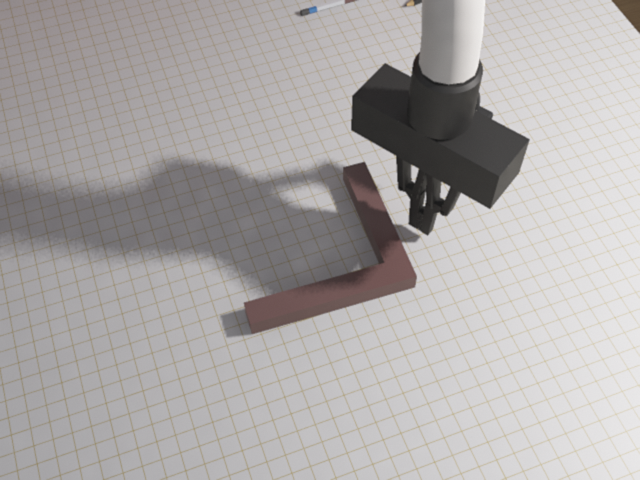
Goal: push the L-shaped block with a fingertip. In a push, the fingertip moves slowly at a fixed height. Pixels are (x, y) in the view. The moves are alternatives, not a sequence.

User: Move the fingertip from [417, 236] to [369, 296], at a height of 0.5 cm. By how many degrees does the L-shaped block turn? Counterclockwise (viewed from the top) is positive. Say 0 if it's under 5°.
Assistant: -17

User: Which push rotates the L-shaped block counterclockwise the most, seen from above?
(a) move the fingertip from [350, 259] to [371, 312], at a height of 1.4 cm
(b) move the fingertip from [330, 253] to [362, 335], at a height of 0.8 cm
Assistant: (b)

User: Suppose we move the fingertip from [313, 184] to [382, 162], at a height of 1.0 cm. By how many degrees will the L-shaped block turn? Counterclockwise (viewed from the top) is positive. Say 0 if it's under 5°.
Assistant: -22
